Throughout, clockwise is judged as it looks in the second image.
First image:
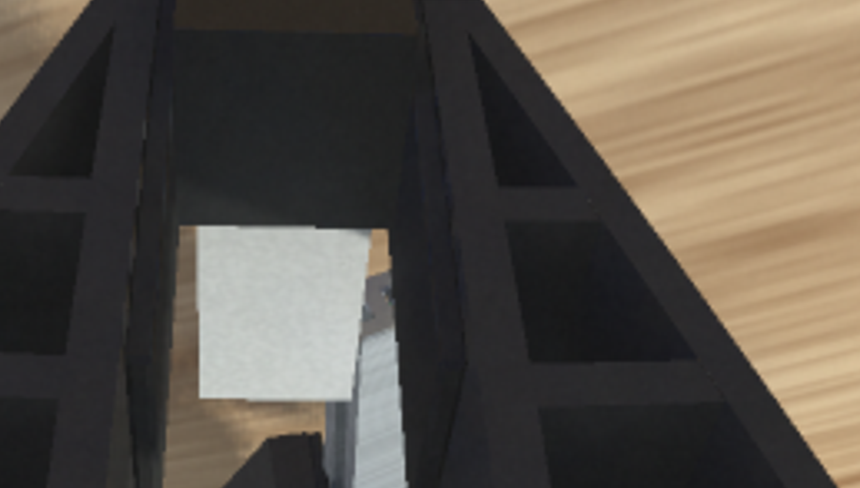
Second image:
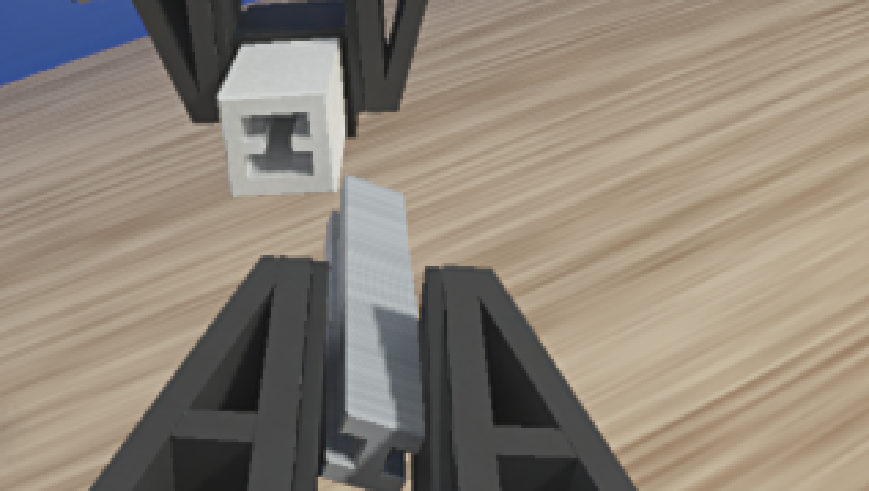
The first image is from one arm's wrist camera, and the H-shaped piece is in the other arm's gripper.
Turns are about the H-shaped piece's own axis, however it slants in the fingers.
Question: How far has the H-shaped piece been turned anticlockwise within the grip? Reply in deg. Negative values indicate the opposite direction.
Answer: -17
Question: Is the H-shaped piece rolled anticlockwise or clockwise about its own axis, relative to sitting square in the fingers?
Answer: clockwise
